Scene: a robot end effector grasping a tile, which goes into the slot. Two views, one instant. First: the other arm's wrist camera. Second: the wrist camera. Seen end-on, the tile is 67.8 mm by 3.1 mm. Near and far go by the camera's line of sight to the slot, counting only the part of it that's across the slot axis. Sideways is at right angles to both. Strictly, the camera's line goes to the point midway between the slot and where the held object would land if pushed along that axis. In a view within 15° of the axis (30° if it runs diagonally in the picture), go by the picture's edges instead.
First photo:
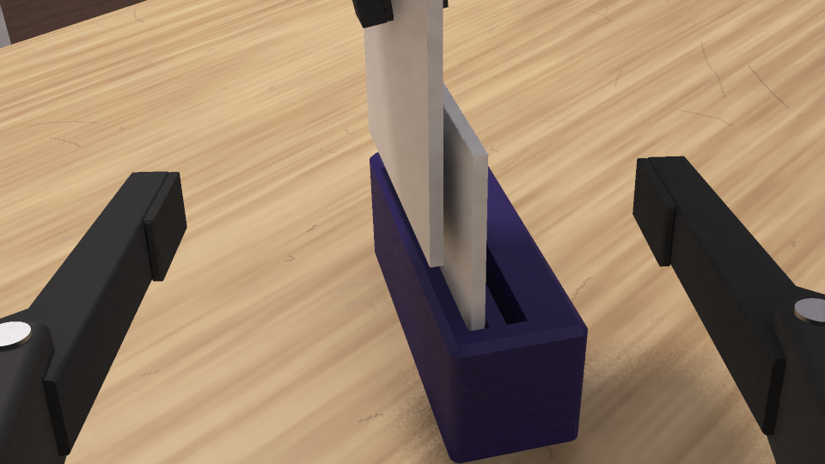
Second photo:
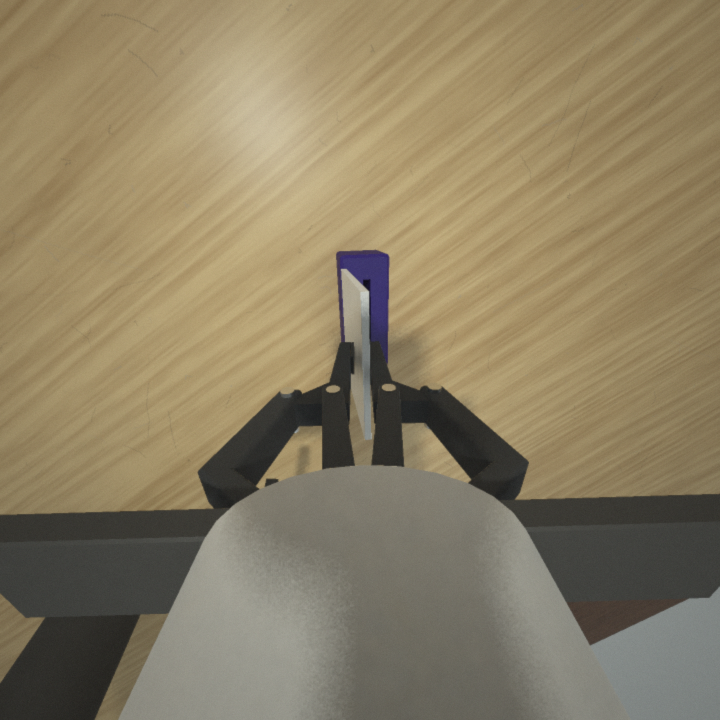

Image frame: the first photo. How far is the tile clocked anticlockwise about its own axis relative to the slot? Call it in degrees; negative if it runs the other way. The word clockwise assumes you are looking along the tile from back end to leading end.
0

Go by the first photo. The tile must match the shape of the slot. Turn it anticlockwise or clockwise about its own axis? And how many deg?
0°

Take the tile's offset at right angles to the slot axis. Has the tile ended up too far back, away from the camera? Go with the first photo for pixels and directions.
Yes

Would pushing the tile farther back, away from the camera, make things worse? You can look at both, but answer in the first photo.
Yes

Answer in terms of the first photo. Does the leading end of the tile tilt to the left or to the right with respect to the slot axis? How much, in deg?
0°

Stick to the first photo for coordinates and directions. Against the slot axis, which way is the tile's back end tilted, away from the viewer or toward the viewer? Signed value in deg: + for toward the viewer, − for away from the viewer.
-1
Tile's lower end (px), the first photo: (401, 190)
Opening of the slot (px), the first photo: (472, 236)
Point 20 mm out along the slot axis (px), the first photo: (472, 166)
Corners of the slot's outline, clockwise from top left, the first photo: (427, 168), (444, 166), (527, 320), (506, 324)
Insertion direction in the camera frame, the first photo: [0.03, 0.83, 0.56]
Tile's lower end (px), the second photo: (346, 324)
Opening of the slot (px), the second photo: (367, 330)
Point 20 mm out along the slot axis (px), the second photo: (373, 341)
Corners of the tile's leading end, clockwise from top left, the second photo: (341, 269), (346, 268), (351, 371), (346, 372)
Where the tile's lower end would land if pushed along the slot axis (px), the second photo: (344, 319)
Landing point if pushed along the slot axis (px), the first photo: (403, 225)

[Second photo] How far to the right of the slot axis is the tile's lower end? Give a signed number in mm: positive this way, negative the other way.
-11.0

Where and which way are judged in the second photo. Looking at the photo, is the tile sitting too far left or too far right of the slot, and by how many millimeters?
Too far left, 11.0 mm
